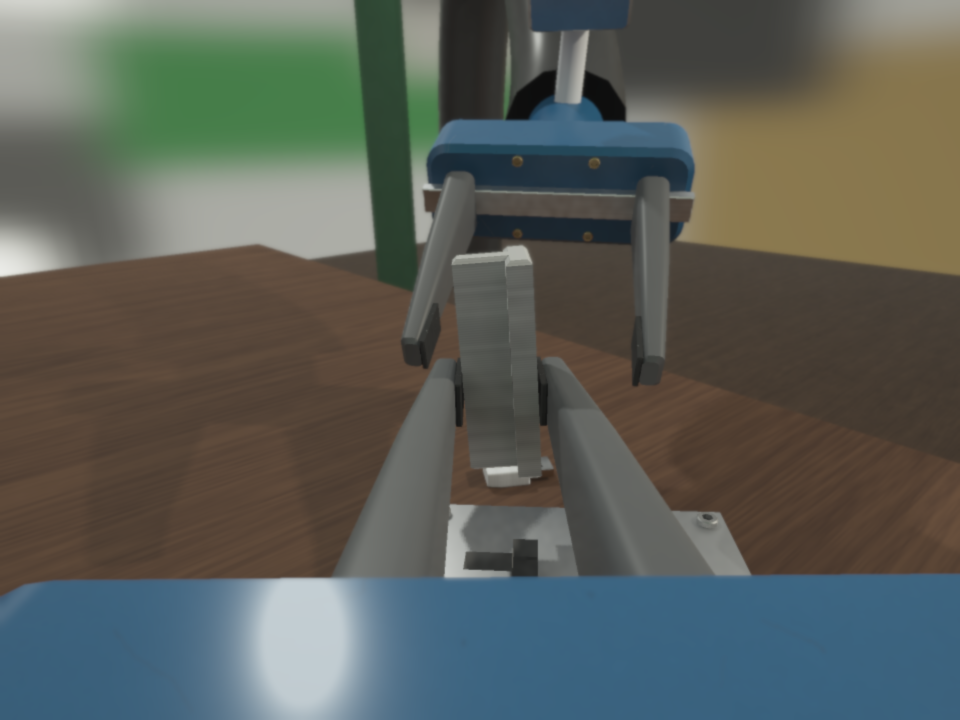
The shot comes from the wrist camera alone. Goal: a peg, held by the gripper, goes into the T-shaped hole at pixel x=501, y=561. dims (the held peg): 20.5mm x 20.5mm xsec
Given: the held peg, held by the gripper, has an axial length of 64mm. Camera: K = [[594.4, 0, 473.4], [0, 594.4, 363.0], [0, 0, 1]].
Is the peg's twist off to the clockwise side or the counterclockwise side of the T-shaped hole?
counterclockwise
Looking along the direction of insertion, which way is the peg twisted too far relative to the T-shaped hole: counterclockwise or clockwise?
counterclockwise
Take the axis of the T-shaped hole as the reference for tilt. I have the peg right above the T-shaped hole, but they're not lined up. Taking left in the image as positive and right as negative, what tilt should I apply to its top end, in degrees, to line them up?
-2.9°
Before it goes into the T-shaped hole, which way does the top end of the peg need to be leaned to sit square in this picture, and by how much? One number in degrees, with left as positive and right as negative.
-2.9°
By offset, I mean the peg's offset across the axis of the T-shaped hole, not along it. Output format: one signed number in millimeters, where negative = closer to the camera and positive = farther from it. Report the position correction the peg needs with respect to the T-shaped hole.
-17.9
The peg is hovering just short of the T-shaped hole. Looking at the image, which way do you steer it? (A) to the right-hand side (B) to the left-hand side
B
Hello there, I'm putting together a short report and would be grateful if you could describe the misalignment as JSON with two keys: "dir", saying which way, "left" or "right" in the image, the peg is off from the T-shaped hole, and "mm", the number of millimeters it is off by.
{"dir": "right", "mm": 1.5}
